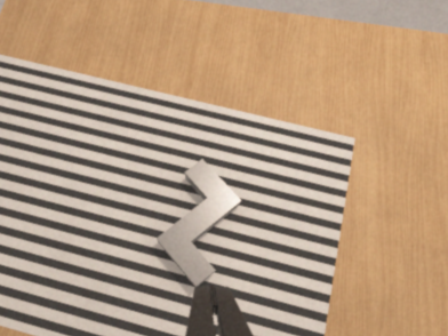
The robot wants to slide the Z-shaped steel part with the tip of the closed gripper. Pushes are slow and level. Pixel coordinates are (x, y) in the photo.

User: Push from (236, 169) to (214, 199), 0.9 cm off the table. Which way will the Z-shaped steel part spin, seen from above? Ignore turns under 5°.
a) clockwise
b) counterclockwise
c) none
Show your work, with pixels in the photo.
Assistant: In the photo, it goes mostly down.
The center of mass is at (199, 221).
The push's line passes through the center of mass.
Pushing down, through the center of mass, slides it with almost no turn.
Answer: c
